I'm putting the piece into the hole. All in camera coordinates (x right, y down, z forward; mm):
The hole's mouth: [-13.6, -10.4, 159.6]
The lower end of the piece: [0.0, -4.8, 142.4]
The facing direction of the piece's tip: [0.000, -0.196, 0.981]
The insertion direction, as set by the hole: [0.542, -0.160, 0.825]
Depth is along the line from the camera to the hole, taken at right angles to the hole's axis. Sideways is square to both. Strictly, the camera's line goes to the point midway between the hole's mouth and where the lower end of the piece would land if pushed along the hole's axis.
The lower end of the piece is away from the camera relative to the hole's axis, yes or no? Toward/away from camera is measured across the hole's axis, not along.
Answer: No
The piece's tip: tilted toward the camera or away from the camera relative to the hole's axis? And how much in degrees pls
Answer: 32° away
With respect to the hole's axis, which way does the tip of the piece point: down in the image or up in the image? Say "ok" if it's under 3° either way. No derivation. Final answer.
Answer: Up
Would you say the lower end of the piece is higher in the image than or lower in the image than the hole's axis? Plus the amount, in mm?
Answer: 7.2 mm lower
